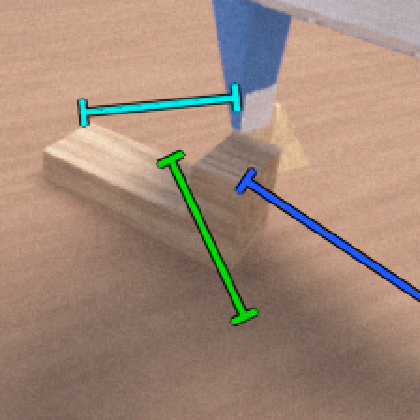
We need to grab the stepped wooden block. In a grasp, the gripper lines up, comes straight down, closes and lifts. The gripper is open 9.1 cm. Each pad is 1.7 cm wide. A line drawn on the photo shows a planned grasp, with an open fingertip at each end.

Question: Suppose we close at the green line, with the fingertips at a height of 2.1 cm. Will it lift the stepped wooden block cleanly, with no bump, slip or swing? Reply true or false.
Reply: false
